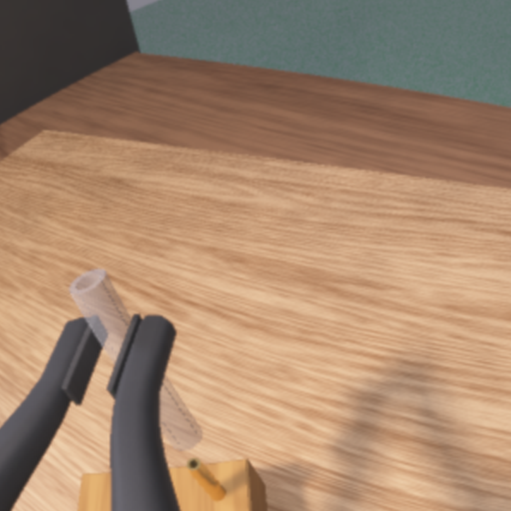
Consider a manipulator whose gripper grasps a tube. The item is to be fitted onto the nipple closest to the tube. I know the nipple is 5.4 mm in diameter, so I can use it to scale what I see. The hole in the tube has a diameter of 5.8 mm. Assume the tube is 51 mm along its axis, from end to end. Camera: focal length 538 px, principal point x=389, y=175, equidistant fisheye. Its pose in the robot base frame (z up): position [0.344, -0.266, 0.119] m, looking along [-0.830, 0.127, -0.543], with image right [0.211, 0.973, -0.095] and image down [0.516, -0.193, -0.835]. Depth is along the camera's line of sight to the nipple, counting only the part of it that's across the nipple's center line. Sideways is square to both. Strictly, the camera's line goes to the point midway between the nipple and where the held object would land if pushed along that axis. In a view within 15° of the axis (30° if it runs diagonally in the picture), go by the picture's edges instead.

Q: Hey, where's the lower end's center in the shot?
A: x=187, y=438
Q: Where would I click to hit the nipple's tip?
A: x=193, y=464
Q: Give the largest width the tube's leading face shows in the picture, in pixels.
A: 34 px
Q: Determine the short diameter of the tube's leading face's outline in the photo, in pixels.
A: 23 px
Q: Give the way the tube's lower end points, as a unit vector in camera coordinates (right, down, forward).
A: [0.22, 0.88, 0.42]
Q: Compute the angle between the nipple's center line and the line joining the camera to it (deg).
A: 35°
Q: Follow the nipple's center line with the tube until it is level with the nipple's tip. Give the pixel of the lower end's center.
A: x=203, y=459
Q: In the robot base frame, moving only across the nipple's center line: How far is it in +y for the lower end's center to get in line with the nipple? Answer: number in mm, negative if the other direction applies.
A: -3.0
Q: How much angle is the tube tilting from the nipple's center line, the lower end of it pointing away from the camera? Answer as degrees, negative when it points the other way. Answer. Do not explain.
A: -11
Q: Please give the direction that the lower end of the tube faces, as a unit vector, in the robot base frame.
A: [0.16, 0.10, -0.98]
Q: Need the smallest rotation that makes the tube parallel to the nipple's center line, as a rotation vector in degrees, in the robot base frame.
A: [-6, 9, 0]
